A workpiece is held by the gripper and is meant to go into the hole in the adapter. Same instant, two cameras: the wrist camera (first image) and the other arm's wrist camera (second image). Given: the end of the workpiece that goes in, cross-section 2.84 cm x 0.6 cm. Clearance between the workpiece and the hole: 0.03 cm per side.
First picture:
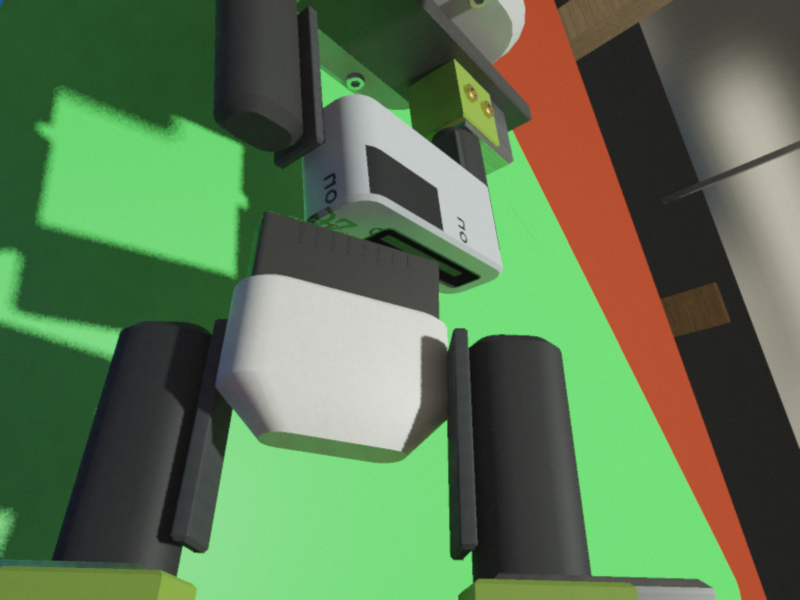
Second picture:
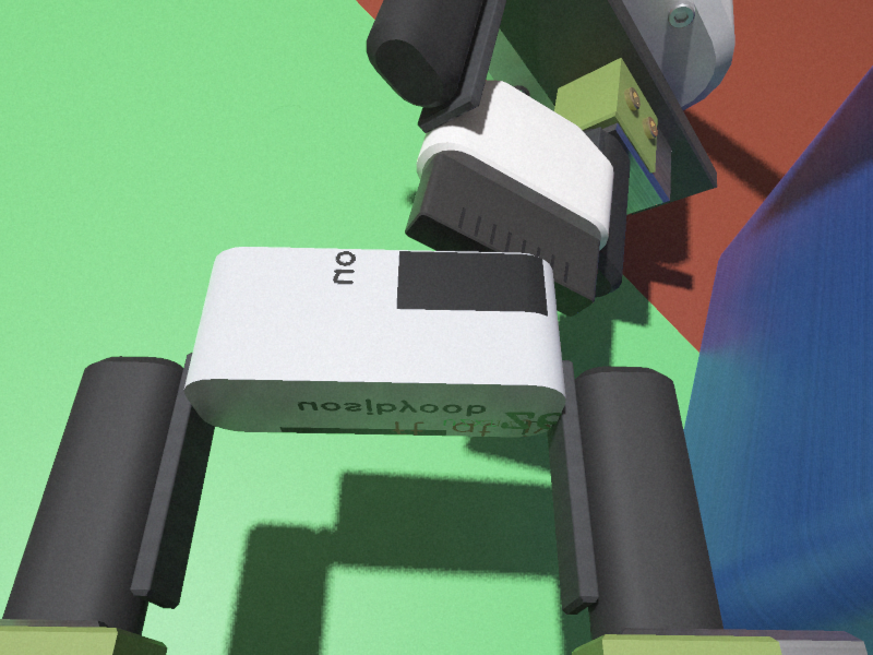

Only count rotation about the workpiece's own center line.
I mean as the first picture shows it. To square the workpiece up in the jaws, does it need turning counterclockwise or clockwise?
Counterclockwise
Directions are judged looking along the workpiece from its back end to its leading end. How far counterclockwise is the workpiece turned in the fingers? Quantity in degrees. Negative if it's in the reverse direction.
-23
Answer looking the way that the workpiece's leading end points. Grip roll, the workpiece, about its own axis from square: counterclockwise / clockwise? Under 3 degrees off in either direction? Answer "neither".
Clockwise
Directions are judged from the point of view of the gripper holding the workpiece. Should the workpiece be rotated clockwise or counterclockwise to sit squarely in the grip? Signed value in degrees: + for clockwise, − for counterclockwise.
-23
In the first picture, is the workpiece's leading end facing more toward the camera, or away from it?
Away
